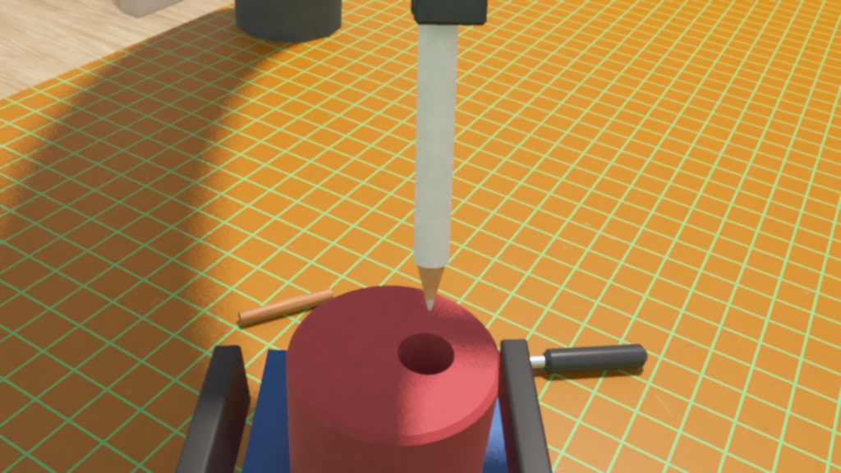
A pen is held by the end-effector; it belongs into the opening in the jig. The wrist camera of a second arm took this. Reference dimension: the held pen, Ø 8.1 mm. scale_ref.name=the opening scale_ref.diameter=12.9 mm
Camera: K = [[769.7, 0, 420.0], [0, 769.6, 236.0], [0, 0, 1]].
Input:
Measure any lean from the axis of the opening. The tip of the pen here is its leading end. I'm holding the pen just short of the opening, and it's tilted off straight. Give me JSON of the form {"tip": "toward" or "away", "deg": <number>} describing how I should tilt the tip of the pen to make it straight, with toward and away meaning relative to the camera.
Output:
{"tip": "away", "deg": 15}
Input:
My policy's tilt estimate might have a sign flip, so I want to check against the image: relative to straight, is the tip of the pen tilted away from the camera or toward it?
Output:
The tip is tilted toward the camera.
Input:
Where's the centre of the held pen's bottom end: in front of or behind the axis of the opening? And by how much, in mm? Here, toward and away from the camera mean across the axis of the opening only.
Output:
11.6 mm behind
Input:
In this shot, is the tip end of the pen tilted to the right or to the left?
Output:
It's tilted to the right.
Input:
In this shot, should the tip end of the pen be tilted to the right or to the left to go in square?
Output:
It should be tilted to the left.
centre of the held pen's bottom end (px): (429, 309)
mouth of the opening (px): (426, 353)
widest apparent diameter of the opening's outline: 57 px
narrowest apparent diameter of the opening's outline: 42 px
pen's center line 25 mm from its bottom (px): (432, 209)
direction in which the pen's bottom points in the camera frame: [-0.02, 0.92, 0.38]
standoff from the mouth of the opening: 2.7 mm
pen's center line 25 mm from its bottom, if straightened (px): (439, 224)
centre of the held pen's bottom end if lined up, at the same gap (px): (427, 345)
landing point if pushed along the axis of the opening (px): (428, 317)
